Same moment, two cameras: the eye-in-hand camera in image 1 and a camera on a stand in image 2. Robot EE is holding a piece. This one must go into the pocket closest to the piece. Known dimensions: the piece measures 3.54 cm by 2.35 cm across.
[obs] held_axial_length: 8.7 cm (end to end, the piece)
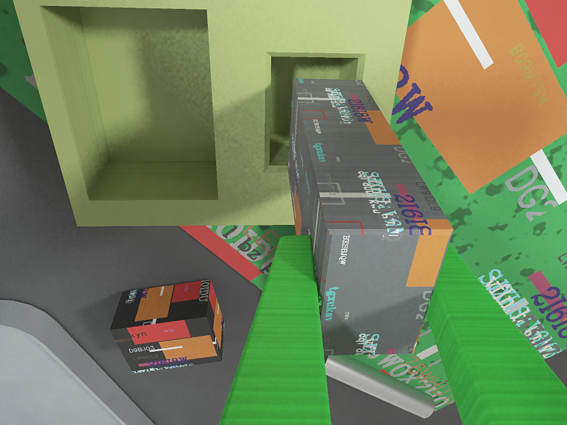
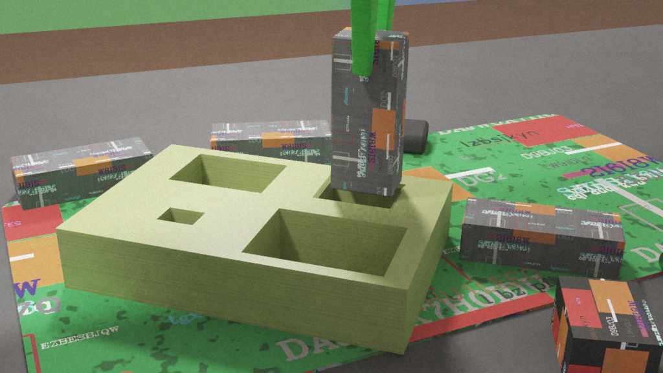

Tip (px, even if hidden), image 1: (322,126)
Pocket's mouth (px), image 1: (311,117)
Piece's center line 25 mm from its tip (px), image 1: (332,159)
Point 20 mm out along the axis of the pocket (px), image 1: (318,141)
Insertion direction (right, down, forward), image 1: [-0.06, -0.57, 0.82]
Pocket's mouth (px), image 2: (360,190)
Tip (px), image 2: (366,185)
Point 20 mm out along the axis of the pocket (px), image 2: (360,158)
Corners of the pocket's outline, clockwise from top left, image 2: (332,175), (401,185), (389,207), (316,196)
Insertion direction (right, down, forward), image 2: [-0.01, 0.91, 0.42]
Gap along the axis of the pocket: 2.3 mm
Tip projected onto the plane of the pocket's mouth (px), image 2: (366,188)
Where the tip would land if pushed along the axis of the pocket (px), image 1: (321,124)
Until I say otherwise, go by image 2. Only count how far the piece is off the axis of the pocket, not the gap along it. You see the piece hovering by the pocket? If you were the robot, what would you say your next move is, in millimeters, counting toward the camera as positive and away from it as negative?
+3.1 mm
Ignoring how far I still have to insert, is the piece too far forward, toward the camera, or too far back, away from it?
It's too far back.
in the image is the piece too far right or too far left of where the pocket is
too far right
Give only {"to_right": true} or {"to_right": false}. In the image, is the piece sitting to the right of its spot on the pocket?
{"to_right": true}
